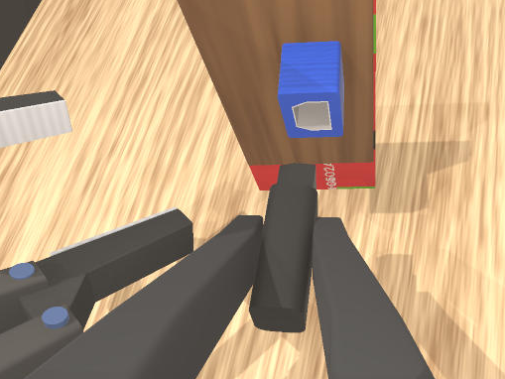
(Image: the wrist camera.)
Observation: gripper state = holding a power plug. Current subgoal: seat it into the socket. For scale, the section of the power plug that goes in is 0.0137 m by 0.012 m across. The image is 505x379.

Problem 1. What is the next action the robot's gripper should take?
Tilt the power plug's rear end 3° right and 5° away from the camera, pivoting on its tip. Twist it 6° counterclockwise, as seen from its rear end. Shift the power plug 3.5 mm right and 0.7 mm toward the camera. Then slide it straight in.
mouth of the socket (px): [312, 116]
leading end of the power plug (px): [298, 176]
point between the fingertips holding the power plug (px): [289, 238]
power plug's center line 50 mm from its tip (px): [279, 313]
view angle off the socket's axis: 49°
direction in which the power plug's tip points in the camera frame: [0.07, -0.88, 0.46]
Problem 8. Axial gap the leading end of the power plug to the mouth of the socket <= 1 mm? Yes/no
no
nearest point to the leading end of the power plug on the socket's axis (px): [308, 175]
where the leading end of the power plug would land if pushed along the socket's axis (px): [302, 117]
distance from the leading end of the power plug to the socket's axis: 3.6 mm
